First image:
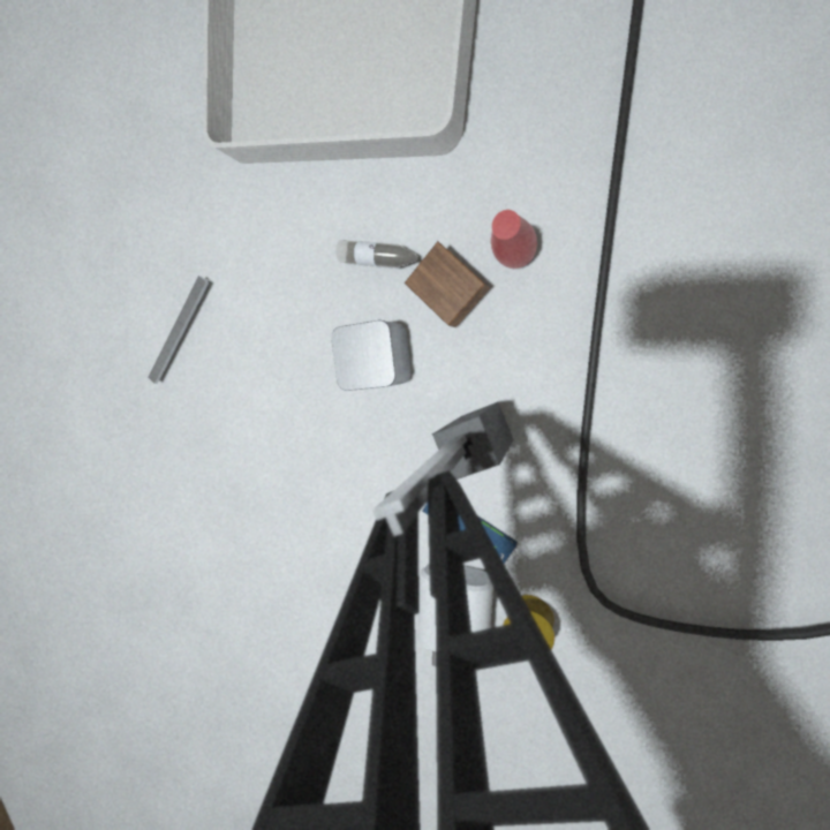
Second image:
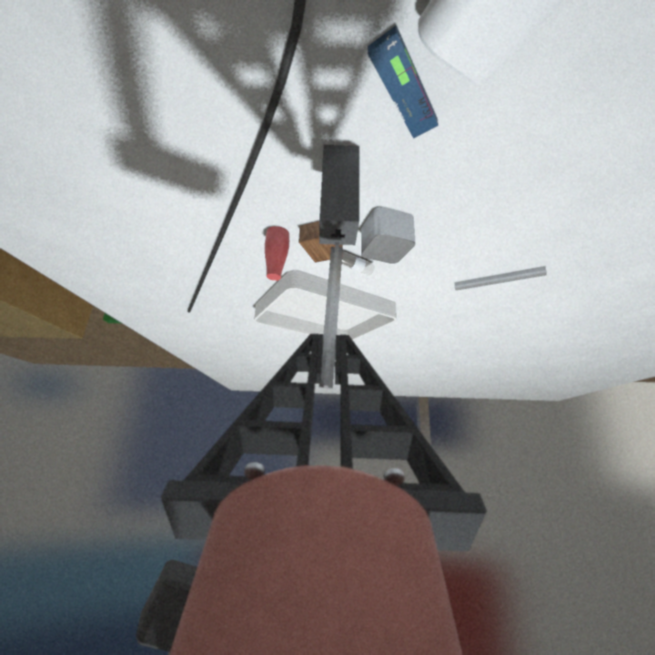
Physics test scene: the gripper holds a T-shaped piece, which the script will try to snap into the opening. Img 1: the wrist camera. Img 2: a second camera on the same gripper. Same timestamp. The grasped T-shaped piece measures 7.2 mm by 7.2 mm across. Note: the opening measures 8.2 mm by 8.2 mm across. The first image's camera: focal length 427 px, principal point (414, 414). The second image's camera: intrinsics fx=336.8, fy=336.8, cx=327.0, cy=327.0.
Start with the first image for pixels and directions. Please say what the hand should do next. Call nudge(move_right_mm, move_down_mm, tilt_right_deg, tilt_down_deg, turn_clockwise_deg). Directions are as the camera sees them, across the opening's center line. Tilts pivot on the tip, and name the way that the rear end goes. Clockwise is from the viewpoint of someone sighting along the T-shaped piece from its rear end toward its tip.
nudge(0.8, 2.7, -2, 0, 1)

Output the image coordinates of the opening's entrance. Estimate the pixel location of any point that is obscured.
(464, 449)

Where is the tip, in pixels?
(459, 446)

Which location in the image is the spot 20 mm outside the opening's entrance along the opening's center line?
(453, 460)

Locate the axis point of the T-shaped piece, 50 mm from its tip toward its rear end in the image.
(429, 478)

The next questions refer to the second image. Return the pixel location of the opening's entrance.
(338, 233)

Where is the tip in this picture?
(337, 245)

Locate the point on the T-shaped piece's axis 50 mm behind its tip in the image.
(330, 324)

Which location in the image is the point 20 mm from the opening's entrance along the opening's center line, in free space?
(337, 263)

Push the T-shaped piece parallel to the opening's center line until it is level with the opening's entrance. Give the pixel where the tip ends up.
(337, 236)

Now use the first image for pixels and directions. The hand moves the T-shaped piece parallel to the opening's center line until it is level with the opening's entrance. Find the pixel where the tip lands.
(463, 442)
